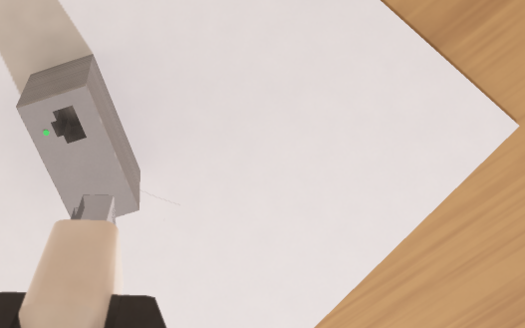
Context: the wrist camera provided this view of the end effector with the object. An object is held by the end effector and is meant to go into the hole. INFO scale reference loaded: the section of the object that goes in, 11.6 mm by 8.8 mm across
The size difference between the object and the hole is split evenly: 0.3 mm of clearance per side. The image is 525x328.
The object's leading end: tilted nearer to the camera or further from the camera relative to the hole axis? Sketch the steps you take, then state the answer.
If it were straight, the object would be seen about 30° from end-on
It's seen about 34° from end-on
Its rear end leans 34 - 30 = 4° further from the camera, so its leading end points nearer to the camera
Answer: nearer
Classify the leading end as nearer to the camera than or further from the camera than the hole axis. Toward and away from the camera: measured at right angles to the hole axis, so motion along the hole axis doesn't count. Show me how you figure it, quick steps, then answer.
Leading end at (100, 217), hole at (69, 124)
Gap along the axis ≈ 89.4 mm
Pushed straight in, it lands at (116, 83)
Its miss has a component of 51.5 px nearer to the camera
Scale that way ≈ 2.84 px/mm
Offset = 51.5 / 2.84 = 18.1 mm
Answer: nearer
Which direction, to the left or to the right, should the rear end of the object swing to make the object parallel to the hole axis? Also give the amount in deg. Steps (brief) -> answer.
Leading end at (100, 217)
30 mm back along its center line: (75, 303)
If it were straight, that would be at (91, 297)
The difference has a component of 13.9 px to the left
At about 5.5 px/mm, that's 13.9 / 5.5 = 2.5 mm
Its rear end leans asin(2.5 / 30) = 5° that way, so its leading end points to the right
Answer: 5° right
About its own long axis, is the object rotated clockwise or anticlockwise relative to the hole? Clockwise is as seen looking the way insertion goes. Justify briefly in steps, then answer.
Across its leading end, its midline runs from (80, 216) to (120, 217)
Matched to the hole, that would run from (82, 221) to (119, 212)
So it's rolled about 18° clockwise
Answer: clockwise
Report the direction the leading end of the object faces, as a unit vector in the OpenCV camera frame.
[0.01, -0.59, 0.81]
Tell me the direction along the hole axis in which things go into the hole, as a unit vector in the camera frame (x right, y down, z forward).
[-0.09, -0.55, 0.83]
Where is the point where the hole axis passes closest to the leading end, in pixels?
(32, 272)
